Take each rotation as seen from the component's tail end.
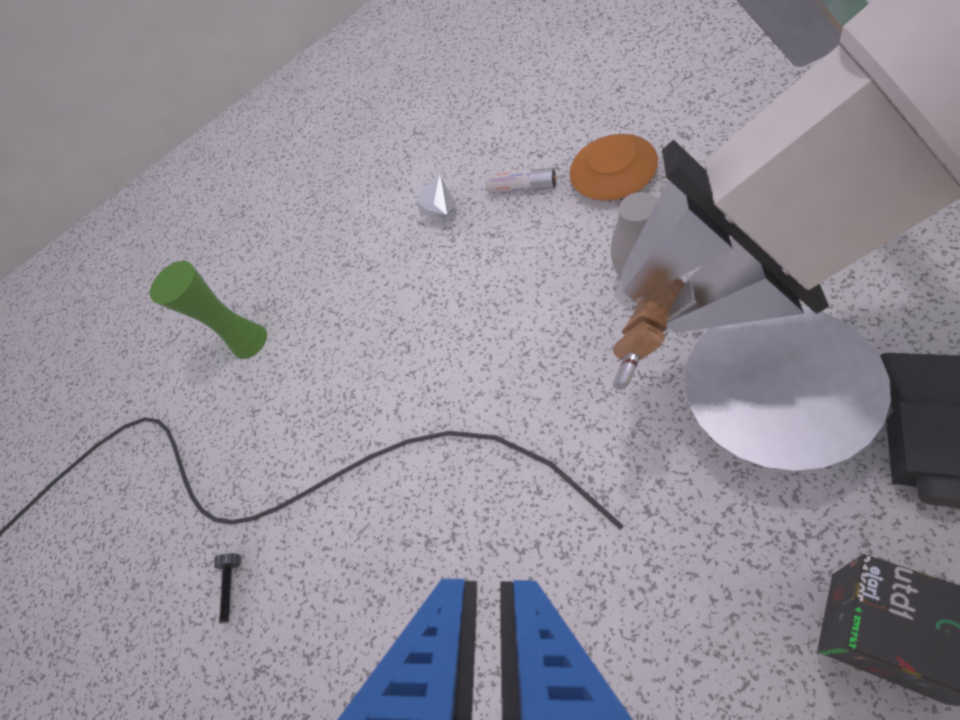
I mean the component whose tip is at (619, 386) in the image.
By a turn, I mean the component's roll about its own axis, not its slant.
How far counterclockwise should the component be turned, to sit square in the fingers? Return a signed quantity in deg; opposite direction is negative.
20
